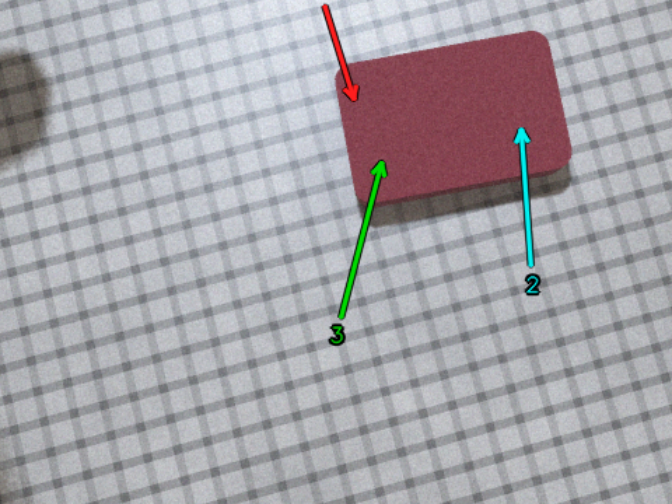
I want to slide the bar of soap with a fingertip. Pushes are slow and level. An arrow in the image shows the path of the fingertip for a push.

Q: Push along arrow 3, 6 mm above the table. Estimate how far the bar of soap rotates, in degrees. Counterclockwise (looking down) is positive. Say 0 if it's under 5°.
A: -21
